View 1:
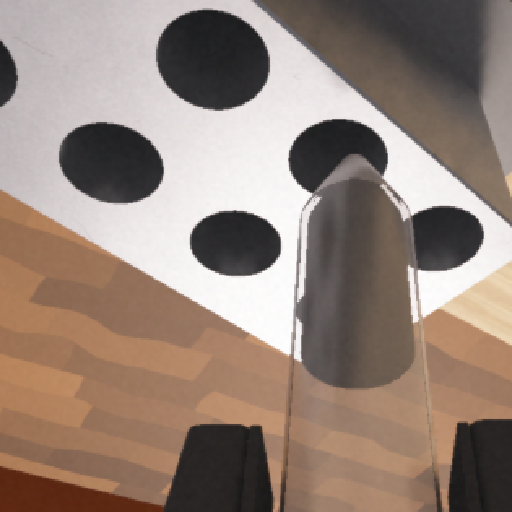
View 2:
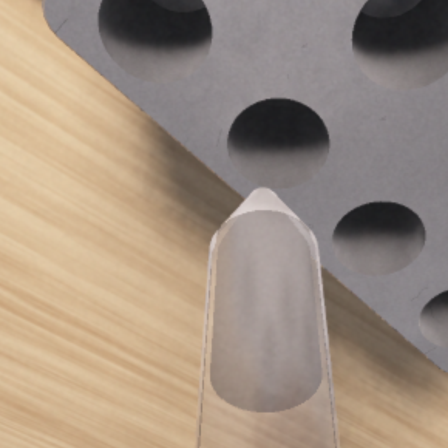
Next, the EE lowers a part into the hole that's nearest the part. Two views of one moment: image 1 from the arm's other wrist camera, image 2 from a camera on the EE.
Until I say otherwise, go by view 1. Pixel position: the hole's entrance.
[338, 160]

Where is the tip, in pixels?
[354, 164]

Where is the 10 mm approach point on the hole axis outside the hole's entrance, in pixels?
[339, 186]

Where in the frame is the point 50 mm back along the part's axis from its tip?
[357, 333]

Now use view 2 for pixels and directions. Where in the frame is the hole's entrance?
[278, 145]

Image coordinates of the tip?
[262, 197]

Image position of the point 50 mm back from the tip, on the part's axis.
[265, 358]

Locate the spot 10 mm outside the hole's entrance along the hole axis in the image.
[277, 167]

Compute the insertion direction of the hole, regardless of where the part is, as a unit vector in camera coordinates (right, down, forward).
[0.03, -0.65, 0.76]

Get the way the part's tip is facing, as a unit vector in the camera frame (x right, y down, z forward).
[-0.01, -0.66, 0.75]

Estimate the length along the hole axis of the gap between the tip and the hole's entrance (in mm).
11.4 mm

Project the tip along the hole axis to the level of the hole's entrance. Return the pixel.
[264, 171]

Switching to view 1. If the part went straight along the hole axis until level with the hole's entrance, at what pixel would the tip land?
[352, 135]

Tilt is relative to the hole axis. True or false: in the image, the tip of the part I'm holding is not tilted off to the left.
True

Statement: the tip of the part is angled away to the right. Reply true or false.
true

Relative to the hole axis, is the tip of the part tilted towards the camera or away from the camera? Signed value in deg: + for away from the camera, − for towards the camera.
+1

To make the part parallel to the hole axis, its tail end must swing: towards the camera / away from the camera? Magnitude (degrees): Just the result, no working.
Away, 1°

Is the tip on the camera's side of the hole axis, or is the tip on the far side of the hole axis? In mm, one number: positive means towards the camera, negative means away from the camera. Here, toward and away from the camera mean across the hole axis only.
+7.2

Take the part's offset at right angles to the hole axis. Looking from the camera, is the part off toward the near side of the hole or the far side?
Near side

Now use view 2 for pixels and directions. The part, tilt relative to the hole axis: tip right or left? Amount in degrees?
Left, 2°

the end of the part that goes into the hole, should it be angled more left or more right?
right
